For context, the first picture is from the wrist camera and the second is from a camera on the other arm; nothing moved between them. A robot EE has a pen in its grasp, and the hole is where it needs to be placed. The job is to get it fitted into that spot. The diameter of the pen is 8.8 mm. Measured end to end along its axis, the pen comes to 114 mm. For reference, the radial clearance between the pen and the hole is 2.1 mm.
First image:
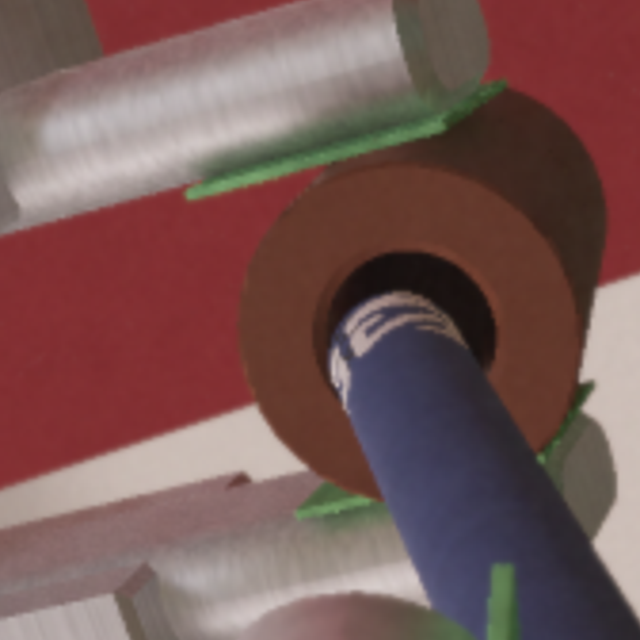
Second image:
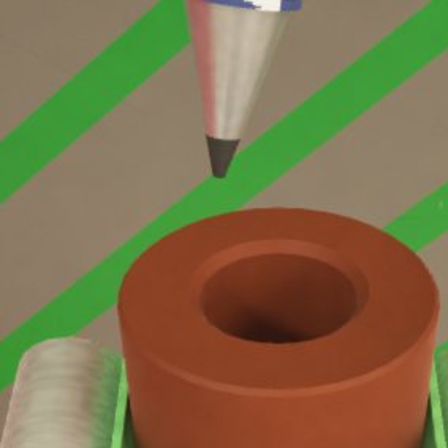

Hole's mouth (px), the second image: (278, 287)
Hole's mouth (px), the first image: (410, 338)
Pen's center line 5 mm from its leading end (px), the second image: (226, 109)
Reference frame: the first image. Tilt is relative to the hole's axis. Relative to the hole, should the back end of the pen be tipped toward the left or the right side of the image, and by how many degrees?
Toward the left side, 15 degrees
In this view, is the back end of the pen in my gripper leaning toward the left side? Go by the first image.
No
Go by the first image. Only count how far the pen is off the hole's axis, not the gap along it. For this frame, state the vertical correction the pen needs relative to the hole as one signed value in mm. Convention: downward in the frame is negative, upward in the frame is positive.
-4.2 mm
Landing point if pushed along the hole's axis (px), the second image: (223, 289)
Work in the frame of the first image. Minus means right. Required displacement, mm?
-1.5 mm
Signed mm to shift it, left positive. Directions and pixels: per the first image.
-1.5 mm
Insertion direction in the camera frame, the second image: [0.00, 0.75, 0.66]
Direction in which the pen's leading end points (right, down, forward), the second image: [-0.13, 0.87, 0.47]
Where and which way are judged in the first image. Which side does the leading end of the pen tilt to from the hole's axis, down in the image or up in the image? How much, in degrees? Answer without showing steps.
Up, 4°
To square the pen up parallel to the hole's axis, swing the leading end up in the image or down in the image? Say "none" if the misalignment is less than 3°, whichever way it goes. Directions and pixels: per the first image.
Down
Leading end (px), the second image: (218, 176)
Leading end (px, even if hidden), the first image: (370, 310)
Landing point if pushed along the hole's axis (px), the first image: (388, 282)
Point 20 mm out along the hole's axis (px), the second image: (278, 47)
